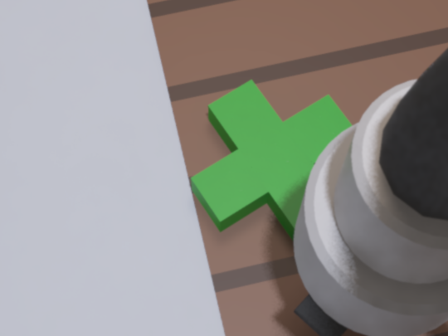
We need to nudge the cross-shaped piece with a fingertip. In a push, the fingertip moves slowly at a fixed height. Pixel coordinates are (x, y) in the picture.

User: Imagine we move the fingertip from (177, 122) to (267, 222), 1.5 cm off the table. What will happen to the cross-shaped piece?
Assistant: It slides, and turns counterclockwise by about 50° (seen from above).
